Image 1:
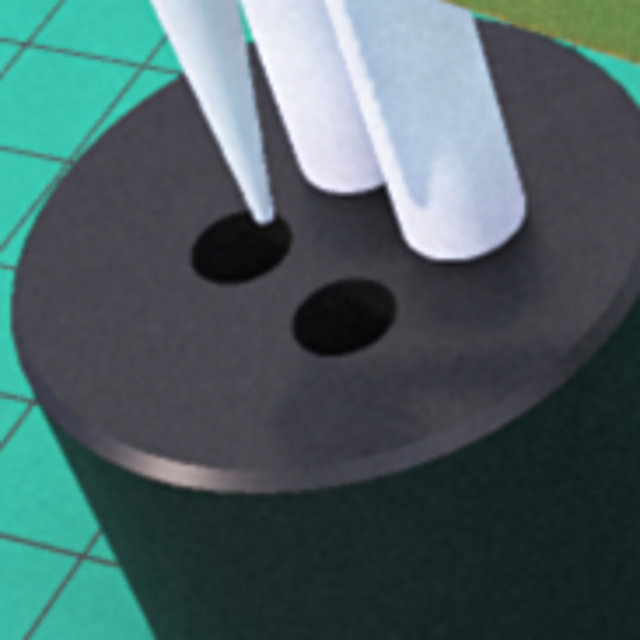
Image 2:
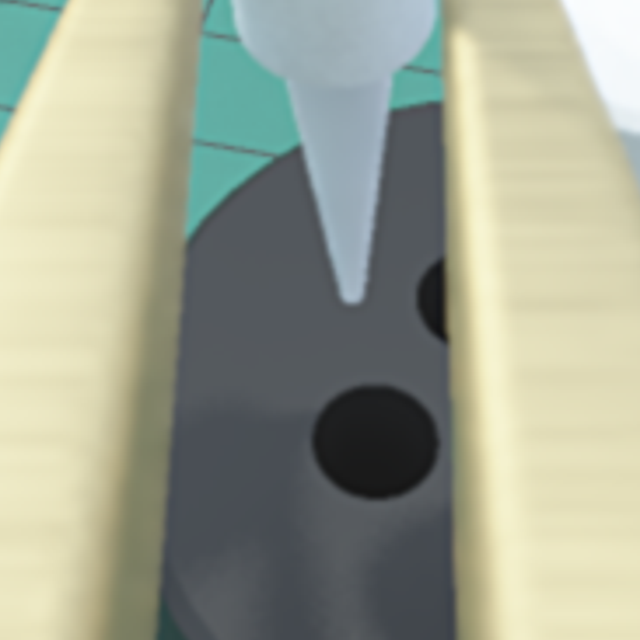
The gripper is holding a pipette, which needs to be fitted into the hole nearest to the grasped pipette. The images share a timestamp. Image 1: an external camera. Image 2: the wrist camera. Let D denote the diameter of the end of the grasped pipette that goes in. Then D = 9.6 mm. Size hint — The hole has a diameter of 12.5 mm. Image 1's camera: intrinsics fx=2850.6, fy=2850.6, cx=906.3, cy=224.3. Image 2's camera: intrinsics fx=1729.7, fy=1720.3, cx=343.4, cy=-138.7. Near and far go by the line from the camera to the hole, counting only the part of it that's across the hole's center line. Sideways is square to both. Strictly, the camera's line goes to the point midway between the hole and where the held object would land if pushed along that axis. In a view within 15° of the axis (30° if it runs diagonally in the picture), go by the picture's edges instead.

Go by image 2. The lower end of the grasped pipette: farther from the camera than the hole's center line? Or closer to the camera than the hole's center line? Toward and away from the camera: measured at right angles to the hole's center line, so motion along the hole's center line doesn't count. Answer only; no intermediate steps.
farther

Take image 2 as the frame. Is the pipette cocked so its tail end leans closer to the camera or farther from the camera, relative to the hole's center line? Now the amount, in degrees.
closer, 5 deg

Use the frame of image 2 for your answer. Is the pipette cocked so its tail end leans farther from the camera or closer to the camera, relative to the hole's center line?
closer

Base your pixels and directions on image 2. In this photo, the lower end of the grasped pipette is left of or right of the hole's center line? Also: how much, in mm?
left, 2.7 mm

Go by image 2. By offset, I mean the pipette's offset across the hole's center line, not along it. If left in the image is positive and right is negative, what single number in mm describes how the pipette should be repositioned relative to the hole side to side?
-2.7 mm

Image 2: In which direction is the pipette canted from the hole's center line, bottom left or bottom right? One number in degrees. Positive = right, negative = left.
3

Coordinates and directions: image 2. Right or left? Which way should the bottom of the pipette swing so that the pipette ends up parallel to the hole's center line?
left

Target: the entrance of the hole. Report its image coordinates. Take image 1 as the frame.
[344, 316]

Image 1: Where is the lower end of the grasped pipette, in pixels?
[264, 215]

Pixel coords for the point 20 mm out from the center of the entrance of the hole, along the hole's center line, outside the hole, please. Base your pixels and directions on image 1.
[299, 196]

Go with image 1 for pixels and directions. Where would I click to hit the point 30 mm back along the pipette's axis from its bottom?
[204, 24]

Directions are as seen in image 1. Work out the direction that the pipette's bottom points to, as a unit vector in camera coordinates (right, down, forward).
[0.04, 0.66, 0.75]

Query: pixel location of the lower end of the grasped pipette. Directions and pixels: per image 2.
[352, 293]

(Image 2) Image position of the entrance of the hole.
[375, 440]

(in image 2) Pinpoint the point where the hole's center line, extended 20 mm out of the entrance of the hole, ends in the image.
[381, 323]

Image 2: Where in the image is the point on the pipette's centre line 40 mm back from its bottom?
[335, 19]

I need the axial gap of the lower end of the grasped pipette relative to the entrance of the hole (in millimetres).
19.4 mm

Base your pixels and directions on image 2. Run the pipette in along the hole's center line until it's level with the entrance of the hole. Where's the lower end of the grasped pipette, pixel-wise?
[348, 407]

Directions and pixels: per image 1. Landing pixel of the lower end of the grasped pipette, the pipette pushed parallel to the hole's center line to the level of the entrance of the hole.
[309, 332]
